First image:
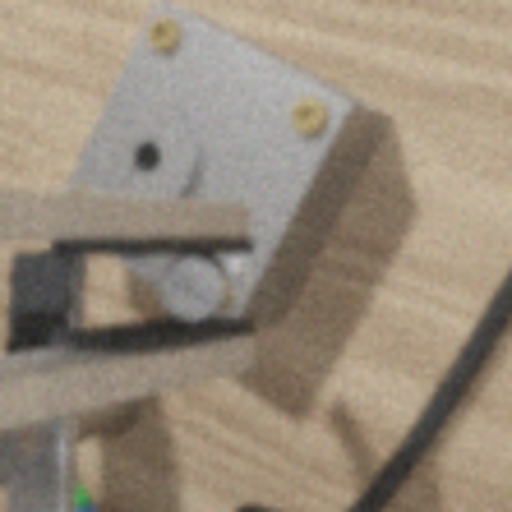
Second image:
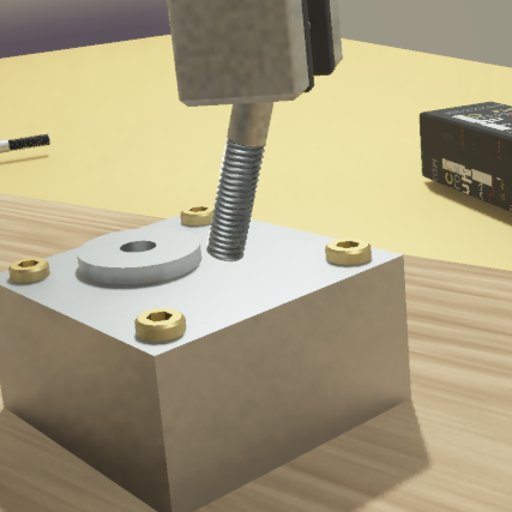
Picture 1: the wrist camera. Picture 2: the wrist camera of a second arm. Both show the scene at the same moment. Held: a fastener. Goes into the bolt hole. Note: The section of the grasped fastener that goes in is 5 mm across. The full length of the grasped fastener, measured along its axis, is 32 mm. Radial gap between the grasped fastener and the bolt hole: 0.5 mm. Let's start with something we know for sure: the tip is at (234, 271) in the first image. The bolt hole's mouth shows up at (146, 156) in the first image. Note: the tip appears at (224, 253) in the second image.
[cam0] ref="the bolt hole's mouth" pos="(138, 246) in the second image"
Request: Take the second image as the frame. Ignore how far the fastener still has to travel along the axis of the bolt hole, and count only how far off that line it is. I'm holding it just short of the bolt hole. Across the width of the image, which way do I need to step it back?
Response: To the left.

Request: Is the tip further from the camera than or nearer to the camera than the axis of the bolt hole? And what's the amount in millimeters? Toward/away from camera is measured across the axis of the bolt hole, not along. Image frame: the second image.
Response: Nearer, 27.0 mm

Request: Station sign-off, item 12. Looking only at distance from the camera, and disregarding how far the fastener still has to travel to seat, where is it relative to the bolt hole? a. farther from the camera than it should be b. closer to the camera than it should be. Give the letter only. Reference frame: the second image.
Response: b

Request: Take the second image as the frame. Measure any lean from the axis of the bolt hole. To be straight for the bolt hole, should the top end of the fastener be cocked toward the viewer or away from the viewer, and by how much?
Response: Away from the viewer, 8°

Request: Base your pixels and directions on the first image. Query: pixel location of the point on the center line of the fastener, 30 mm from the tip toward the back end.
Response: (194, 287)

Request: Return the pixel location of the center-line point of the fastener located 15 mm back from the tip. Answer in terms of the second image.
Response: (245, 146)

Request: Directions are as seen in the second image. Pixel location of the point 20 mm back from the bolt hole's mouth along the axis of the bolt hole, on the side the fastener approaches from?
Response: (124, 125)

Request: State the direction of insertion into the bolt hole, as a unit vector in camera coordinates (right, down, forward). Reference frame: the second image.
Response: [0.13, 0.97, 0.20]

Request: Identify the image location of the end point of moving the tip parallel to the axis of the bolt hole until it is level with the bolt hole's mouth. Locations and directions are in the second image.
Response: (229, 302)

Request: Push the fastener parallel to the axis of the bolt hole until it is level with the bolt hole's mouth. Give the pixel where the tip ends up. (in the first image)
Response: (251, 270)

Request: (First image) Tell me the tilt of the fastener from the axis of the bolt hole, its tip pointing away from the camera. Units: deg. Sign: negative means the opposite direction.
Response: +16
